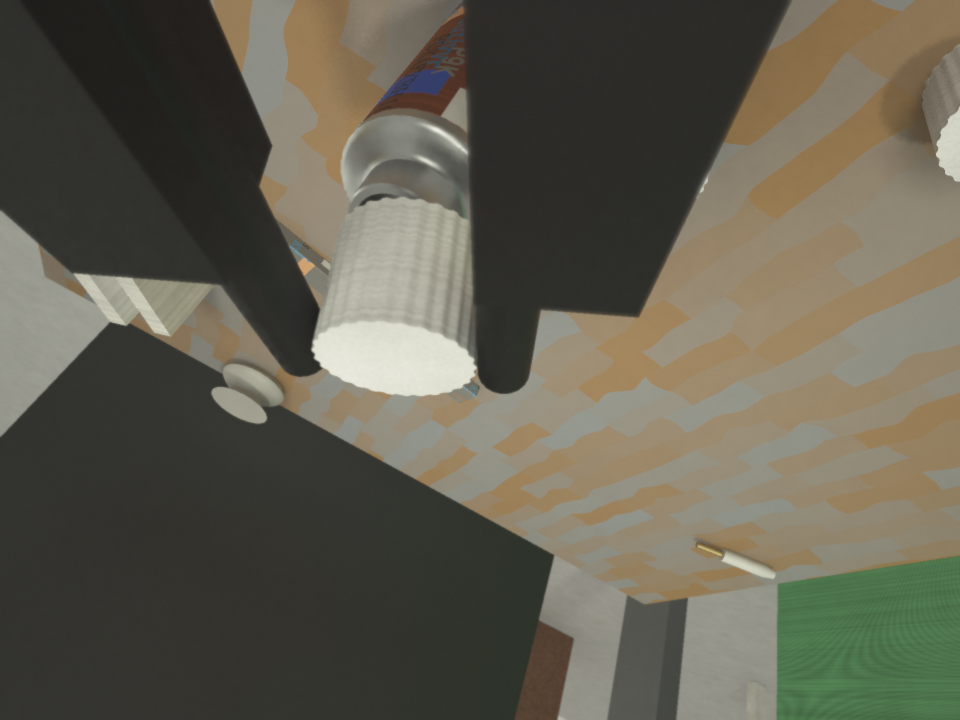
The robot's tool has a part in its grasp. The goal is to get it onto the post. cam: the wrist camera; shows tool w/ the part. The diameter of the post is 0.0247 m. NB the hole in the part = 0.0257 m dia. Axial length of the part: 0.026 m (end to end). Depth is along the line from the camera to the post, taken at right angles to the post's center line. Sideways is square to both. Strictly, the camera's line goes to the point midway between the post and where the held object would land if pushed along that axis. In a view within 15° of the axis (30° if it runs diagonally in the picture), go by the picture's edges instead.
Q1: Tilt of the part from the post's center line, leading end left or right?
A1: left
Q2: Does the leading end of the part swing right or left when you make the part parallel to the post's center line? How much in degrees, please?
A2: 17.0° right
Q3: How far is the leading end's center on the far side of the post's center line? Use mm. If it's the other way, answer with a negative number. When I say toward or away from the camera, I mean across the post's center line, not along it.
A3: -10.6
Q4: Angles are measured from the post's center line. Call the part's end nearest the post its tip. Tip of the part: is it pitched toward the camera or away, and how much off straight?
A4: Toward, 3.9°
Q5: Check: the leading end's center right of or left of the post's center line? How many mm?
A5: 4.6 mm right
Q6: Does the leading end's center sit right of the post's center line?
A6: yes
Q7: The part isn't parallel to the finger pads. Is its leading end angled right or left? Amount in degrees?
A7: 1.1° left
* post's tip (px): (397, 232)
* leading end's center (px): (413, 248)
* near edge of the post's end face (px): (417, 198)
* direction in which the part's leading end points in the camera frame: [0.08, -0.89, 0.45]
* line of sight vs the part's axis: 53.3°
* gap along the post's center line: 11.6 mm
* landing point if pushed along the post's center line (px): (433, 214)
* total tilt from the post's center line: 17.5°
